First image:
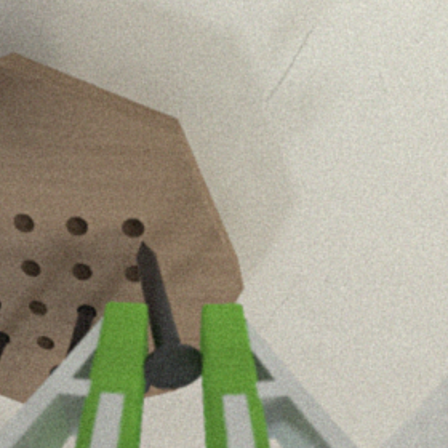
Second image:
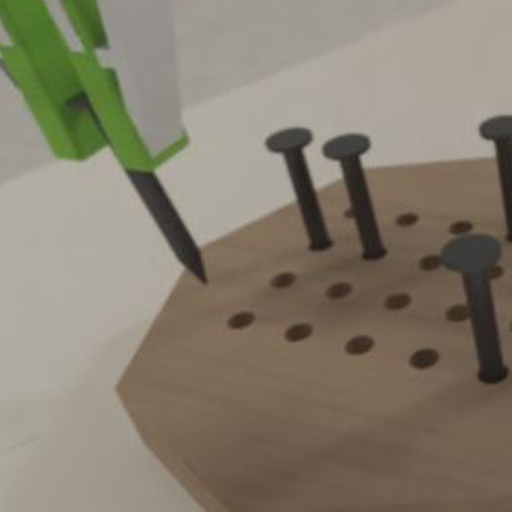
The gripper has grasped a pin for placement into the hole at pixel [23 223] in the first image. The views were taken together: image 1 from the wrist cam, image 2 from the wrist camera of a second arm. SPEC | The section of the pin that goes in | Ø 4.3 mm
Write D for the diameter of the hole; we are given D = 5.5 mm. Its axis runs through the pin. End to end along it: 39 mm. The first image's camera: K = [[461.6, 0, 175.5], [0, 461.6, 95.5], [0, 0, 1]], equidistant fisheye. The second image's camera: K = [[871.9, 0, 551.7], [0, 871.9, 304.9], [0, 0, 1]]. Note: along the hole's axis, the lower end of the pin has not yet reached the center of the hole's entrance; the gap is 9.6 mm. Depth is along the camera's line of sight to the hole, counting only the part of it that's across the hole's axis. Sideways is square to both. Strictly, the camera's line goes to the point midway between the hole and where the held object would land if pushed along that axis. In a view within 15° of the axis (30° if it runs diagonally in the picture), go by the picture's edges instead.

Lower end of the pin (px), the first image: (142, 242)
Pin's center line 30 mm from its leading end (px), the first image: (164, 333)
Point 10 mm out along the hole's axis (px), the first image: (11, 244)
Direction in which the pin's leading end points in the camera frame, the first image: [-0.18, -0.22, 0.96]
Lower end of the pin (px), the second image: (206, 284)
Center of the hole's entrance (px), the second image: (359, 345)
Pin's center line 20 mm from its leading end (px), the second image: (150, 190)
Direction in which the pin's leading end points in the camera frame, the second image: [0.27, 0.80, 0.53]
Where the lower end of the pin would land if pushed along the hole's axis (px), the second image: (222, 323)
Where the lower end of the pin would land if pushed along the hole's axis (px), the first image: (145, 221)

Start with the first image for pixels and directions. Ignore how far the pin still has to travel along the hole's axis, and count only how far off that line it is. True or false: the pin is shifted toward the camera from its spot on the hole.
True

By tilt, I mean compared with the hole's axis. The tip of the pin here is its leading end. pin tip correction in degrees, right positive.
10

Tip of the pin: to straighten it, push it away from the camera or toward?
Toward

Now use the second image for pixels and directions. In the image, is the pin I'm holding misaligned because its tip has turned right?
Yes

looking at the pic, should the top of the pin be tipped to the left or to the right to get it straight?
right

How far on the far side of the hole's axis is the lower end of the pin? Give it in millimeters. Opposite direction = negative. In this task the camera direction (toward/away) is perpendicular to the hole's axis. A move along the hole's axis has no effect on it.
20.9

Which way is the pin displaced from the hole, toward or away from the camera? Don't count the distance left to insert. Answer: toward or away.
away
